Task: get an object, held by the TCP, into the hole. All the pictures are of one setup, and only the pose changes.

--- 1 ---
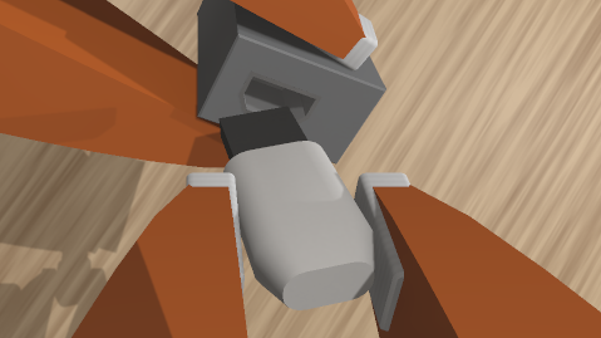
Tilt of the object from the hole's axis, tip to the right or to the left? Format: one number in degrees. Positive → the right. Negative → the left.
-10
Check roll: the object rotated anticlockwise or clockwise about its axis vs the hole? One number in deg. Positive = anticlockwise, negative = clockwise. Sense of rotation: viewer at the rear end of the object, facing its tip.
+28

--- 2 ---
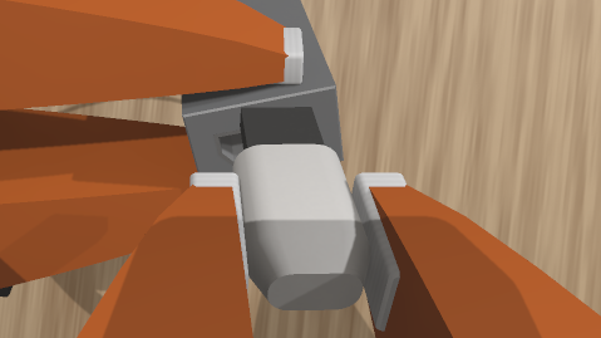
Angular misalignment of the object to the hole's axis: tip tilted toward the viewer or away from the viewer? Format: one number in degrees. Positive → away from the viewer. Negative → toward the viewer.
0
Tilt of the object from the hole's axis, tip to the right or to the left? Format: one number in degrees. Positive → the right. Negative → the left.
0
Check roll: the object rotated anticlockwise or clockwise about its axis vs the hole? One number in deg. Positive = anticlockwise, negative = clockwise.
-13

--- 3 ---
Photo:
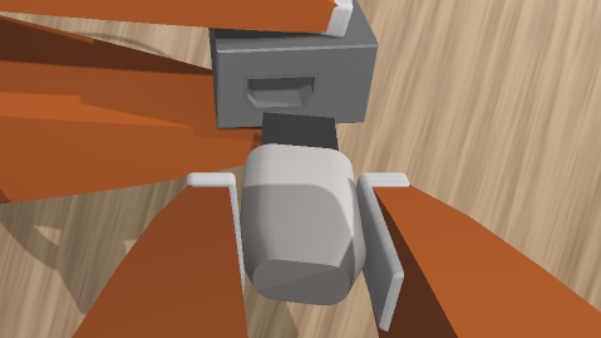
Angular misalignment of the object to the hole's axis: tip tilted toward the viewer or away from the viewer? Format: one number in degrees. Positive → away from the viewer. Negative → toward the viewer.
+11
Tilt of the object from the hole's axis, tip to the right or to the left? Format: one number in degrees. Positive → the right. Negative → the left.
+6
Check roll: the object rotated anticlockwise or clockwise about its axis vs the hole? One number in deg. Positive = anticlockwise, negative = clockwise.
-2

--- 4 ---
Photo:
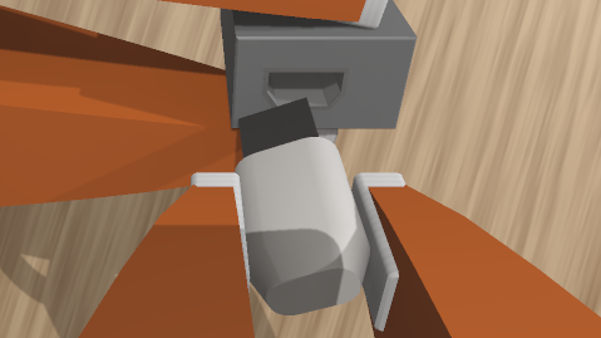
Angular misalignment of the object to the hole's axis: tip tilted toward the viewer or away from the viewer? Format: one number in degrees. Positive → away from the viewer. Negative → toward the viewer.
0
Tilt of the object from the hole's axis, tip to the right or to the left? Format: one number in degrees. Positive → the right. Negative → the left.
0
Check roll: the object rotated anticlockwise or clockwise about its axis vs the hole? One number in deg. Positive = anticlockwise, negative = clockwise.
+22

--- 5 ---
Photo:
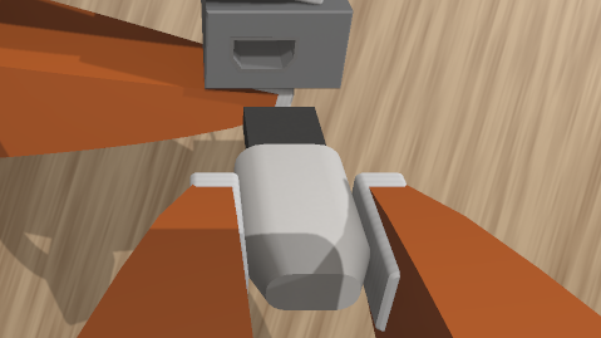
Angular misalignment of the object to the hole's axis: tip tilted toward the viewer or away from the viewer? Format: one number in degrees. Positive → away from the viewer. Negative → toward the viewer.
0
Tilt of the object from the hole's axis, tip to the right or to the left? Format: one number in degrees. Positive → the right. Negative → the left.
0
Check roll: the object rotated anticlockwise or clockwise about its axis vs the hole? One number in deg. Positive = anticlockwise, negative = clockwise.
0

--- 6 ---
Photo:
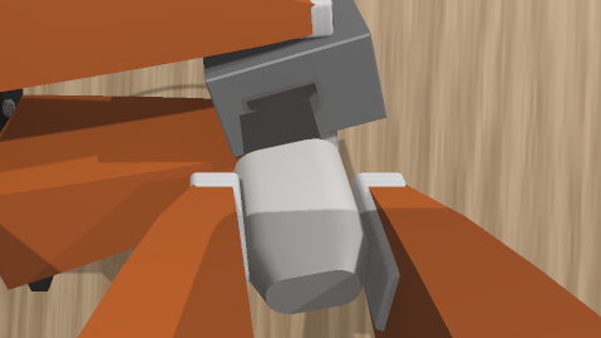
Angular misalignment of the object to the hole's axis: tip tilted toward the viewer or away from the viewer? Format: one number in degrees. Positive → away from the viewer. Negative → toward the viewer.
0
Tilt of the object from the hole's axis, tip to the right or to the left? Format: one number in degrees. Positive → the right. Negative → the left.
0
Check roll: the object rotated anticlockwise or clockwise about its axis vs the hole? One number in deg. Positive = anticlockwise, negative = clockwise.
-3

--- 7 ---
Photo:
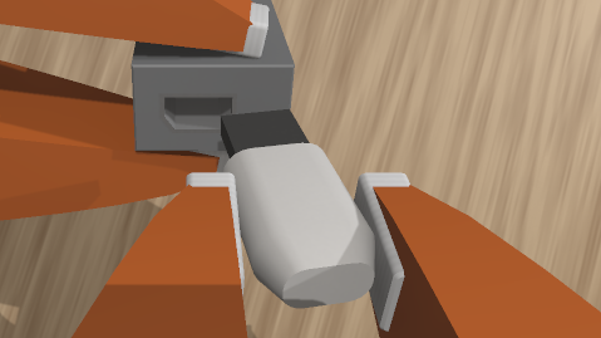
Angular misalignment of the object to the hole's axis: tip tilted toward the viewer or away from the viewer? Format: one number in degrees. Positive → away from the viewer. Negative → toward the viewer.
-3
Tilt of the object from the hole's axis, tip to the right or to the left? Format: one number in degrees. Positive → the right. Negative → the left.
-9
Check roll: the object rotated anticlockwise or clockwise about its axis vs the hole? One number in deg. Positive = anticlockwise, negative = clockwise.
+1

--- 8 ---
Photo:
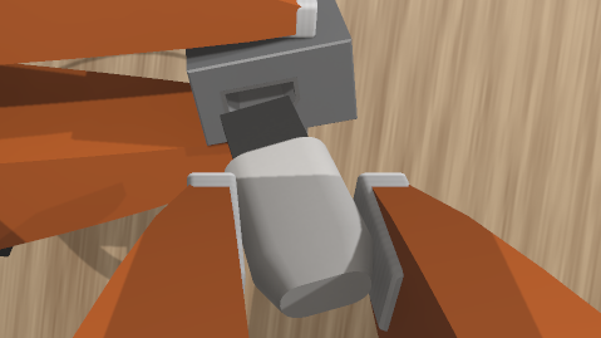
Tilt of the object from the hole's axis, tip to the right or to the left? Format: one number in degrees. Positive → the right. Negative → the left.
-8
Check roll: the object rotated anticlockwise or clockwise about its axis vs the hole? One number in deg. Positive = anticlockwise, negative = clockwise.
+1
